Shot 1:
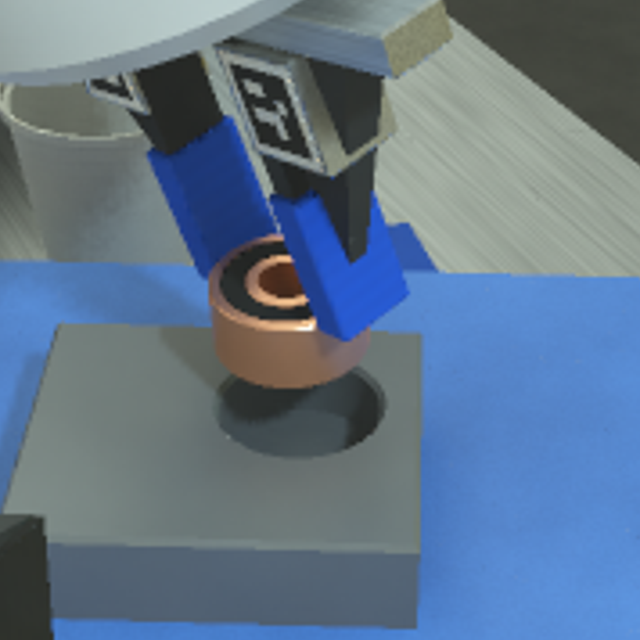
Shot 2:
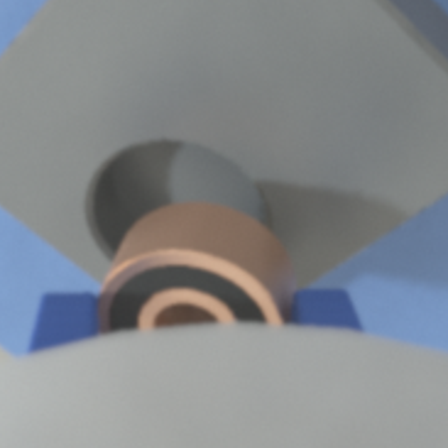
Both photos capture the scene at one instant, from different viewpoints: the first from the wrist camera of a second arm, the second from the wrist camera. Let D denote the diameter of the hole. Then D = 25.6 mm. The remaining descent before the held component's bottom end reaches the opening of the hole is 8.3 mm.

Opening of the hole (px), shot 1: (299, 403)
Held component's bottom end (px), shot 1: (291, 337)
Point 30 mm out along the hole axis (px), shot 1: (295, 240)
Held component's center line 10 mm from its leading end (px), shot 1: (288, 286)
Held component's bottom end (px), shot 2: (205, 278)
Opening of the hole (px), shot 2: (177, 221)
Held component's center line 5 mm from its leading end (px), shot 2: (198, 301)
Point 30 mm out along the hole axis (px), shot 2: (128, 373)
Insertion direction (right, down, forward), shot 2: [0.20, -0.60, 0.78]
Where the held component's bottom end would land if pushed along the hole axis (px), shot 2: (215, 241)
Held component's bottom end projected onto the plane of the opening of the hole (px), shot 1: (293, 380)
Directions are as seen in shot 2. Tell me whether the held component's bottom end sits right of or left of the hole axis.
Right
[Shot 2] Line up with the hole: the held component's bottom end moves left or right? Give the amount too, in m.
0.0060 m left
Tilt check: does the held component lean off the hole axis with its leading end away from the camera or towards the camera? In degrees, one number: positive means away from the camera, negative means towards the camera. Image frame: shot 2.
3
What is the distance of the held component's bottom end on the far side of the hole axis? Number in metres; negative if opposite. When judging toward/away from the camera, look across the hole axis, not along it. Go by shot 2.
0.0017
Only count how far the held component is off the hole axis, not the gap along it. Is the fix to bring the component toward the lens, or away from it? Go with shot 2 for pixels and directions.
Toward the lens, 1.7 mm.
